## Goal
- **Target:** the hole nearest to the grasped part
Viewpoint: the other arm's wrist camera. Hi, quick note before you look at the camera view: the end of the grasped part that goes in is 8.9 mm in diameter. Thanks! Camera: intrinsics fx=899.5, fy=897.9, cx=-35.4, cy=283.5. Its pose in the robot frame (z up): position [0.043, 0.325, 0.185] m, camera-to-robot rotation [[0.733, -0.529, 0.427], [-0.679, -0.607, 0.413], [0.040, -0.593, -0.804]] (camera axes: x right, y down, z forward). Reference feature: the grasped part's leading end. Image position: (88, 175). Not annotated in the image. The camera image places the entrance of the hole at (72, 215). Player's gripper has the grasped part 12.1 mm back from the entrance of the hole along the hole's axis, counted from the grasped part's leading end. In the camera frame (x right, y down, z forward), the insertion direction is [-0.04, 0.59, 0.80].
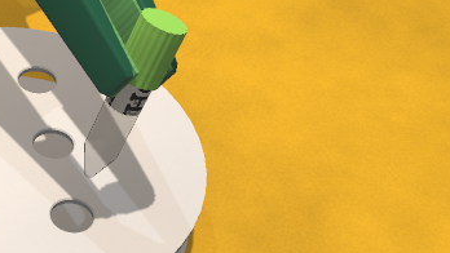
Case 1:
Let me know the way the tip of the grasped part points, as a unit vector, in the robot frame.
[-0.32, 0.04, -0.95]
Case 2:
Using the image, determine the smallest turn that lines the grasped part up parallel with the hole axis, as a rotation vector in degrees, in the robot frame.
[-2, -18, 0]
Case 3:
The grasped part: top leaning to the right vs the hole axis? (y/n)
yes
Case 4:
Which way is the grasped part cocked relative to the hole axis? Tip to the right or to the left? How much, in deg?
left, 12.2 degrees
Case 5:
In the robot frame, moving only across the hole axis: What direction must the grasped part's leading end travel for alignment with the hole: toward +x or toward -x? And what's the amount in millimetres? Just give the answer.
-x, 4.0 mm
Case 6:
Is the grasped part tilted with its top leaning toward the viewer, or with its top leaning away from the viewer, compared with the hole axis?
away
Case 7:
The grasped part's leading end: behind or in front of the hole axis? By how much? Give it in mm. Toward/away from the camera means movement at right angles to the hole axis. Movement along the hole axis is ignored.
behind, 3.6 mm
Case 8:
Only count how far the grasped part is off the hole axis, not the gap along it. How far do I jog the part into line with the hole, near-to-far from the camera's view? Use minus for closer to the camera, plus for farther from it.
-3.6 mm
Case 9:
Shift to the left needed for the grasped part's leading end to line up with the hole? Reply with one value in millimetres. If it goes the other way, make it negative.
1.9
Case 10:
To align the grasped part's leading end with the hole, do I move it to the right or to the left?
left
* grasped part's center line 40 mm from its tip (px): (156, 36)
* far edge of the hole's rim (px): (75, 199)
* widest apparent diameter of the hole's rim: 44 px
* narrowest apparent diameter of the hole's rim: 32 px
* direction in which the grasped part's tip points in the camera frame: [-0.30, 0.70, 0.65]
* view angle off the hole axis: 41.7 degrees
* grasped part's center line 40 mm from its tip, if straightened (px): (115, 48)
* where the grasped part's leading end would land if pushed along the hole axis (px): (81, 206)
